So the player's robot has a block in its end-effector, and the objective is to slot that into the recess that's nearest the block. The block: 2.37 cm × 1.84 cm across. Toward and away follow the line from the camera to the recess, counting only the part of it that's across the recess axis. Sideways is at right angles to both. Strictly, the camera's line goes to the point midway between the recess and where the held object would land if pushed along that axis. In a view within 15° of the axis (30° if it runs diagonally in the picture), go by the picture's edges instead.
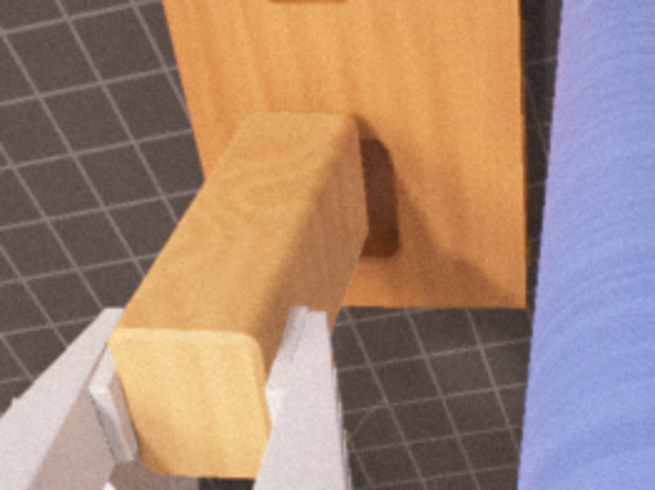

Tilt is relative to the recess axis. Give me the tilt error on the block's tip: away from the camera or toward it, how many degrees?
Away from the camera, 3°
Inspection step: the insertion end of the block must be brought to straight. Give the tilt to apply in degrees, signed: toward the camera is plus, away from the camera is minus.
3°
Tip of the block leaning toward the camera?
No
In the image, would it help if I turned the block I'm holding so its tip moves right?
No
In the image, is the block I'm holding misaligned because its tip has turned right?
Yes
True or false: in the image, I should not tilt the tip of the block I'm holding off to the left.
False
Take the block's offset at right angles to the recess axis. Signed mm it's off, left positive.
5.9 mm
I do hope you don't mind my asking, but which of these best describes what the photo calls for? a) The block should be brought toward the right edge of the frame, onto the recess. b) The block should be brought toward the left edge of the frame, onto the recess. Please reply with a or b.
a
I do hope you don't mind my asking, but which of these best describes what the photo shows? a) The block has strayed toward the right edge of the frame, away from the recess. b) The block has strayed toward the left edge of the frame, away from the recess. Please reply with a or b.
b
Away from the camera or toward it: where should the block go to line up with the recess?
Away from it
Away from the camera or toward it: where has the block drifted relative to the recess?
Toward it
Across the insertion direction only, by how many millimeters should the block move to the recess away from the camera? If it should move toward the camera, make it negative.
+6.7 mm
